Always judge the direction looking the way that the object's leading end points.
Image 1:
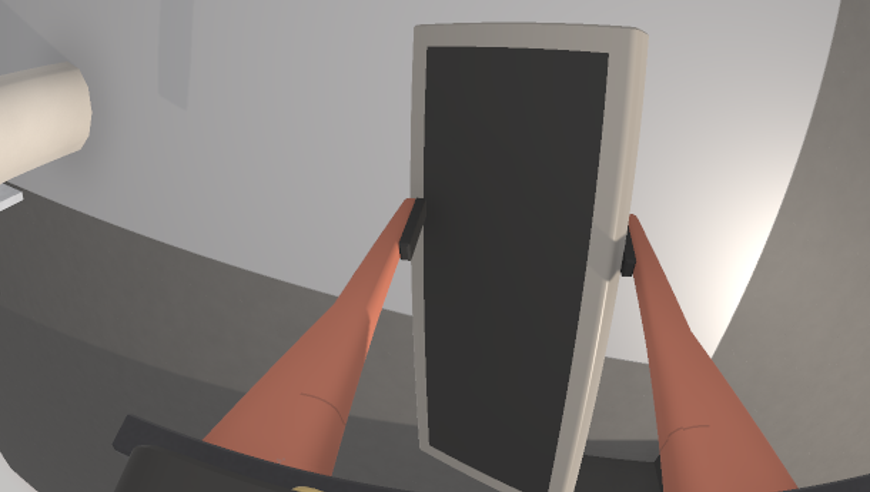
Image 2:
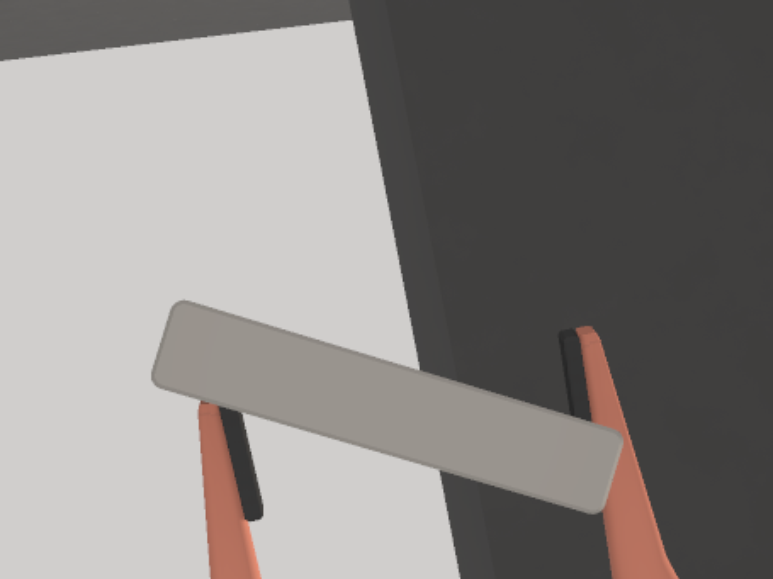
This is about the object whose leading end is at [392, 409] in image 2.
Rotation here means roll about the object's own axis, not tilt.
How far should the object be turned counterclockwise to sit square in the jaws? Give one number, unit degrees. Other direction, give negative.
-27.5
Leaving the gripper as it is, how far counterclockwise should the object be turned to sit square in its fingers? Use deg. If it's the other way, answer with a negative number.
-27.5
